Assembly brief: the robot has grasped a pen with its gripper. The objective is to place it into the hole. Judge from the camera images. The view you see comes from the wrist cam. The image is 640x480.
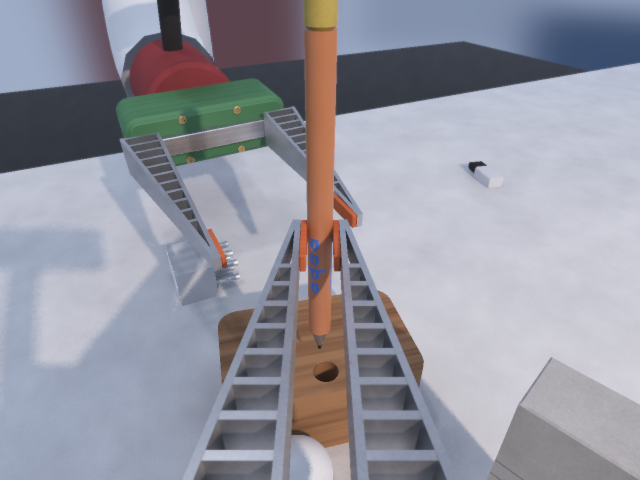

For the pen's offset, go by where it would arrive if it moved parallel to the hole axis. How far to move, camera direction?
2.8 mm toward the camera.

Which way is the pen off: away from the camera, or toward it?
away

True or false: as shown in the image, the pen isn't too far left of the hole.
False

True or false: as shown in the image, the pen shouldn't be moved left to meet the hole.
True
